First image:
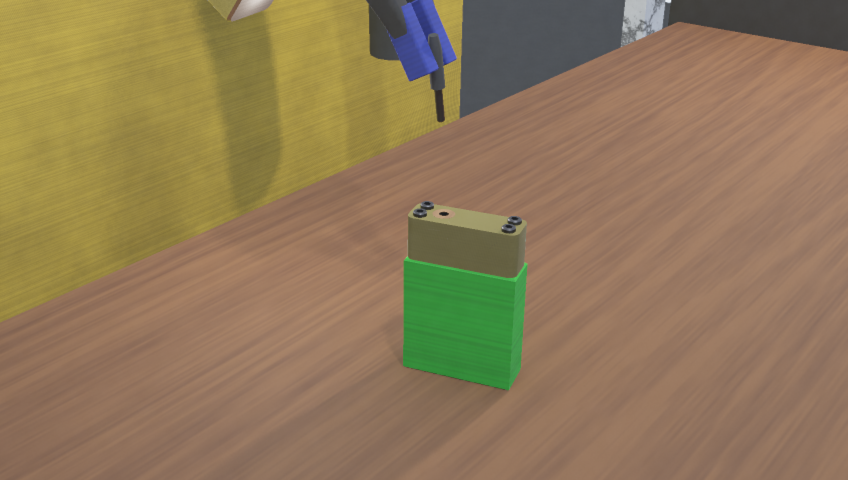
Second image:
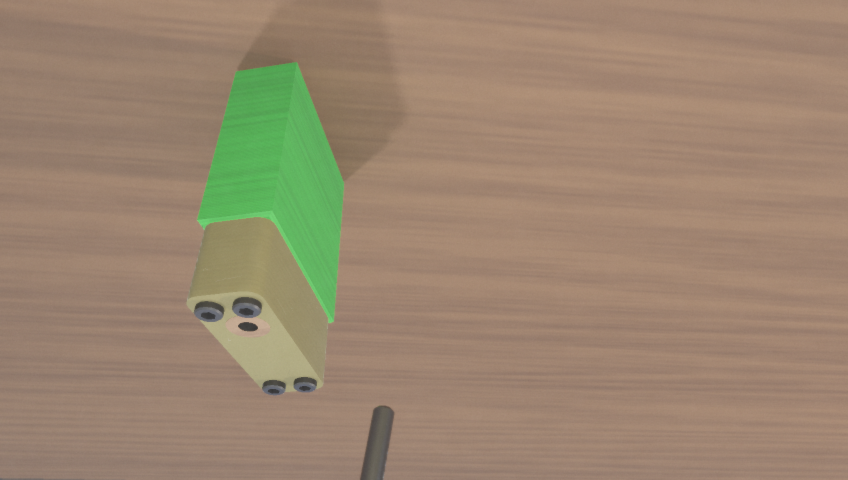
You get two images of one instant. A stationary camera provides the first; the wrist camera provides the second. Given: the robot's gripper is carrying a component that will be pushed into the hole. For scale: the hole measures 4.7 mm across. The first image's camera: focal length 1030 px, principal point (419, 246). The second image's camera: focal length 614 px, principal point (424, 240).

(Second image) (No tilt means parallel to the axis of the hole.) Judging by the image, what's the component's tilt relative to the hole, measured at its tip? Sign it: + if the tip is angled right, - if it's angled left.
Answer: 8.9°
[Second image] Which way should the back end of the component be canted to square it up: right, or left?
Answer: It should be canted right.
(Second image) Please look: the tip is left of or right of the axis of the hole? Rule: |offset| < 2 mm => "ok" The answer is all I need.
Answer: Right
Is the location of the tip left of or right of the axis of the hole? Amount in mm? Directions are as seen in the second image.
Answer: 29.8 mm right
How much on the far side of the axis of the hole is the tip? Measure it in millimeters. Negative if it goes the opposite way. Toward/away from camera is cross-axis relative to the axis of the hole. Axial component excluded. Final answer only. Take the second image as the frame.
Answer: -28.4
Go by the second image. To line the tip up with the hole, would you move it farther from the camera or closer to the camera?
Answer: Farther
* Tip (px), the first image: (441, 121)
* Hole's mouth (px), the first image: (443, 213)
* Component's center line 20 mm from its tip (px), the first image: (437, 83)
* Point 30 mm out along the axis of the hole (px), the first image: (445, 153)
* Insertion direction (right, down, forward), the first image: [-0.01, 0.89, 0.45]
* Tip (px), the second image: (384, 408)
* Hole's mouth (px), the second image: (248, 326)
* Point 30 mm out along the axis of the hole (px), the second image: (226, 450)
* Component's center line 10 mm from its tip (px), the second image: (374, 462)
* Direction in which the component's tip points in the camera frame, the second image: [0.13, -0.77, 0.63]
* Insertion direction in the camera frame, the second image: [-0.02, -0.79, 0.61]
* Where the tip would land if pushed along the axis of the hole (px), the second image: (386, 272)
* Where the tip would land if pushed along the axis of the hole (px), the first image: (439, 179)
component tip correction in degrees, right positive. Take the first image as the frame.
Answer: -5.7
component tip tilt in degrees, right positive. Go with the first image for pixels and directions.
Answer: 5.7
